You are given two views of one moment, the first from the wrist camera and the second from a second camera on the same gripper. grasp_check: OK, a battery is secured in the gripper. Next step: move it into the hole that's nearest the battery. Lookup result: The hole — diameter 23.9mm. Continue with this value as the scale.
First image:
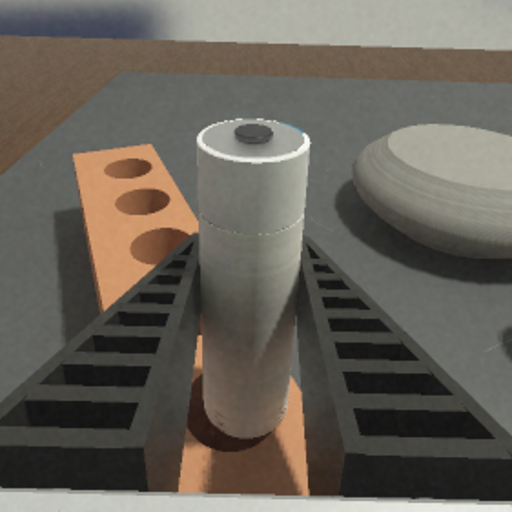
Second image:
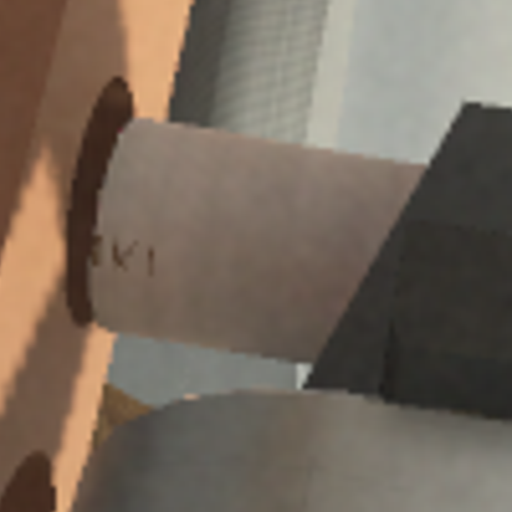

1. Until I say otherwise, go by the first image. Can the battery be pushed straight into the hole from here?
No. Move the battery 4 mm left. Then guide it straight in.
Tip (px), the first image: (246, 398)
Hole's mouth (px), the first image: (231, 403)
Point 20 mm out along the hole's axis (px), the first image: (232, 344)
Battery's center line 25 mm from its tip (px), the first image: (248, 321)
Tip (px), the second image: (119, 223)
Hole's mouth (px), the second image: (103, 202)
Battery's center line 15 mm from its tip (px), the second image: (271, 249)
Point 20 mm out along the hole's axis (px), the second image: (311, 238)
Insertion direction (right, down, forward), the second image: [-0.99, -0.17, -0.01]
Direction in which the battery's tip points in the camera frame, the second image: [-0.99, -0.17, -0.01]
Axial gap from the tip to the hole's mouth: 1 mm
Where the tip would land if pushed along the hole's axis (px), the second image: (108, 221)
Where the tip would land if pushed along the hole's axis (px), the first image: (245, 401)
